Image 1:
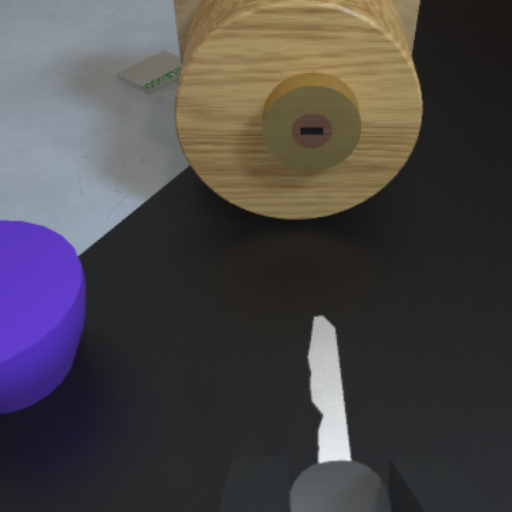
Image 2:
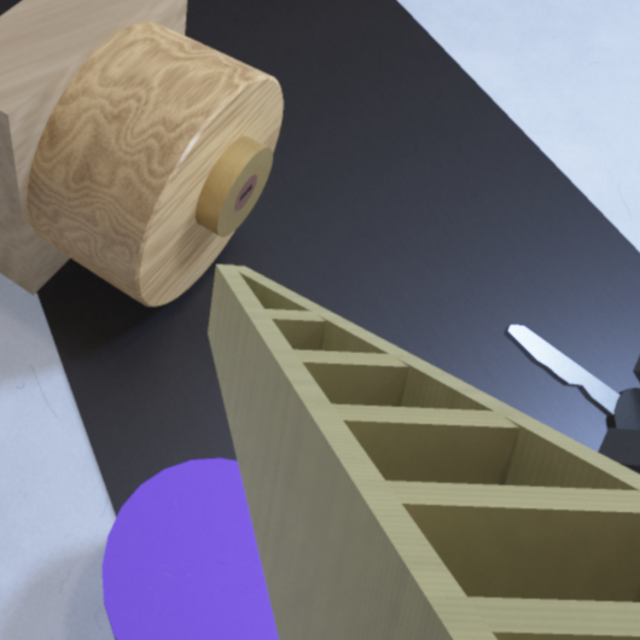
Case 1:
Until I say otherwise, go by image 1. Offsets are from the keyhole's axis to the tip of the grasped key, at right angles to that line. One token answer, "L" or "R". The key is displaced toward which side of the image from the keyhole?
L
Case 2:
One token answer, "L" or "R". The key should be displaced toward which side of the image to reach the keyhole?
R
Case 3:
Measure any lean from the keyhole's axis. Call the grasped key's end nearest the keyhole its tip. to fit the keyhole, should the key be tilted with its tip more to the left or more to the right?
right
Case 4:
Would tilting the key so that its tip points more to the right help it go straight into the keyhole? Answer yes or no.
yes
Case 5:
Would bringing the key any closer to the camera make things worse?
Yes
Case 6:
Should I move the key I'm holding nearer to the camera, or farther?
I should move it farther.
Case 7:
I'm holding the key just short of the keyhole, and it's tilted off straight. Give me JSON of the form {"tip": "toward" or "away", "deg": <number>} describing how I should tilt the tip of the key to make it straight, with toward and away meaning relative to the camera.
{"tip": "away", "deg": 18}
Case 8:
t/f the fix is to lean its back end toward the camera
true
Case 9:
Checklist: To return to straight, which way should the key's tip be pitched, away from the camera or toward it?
The tip should be pitched 18° away from the camera.
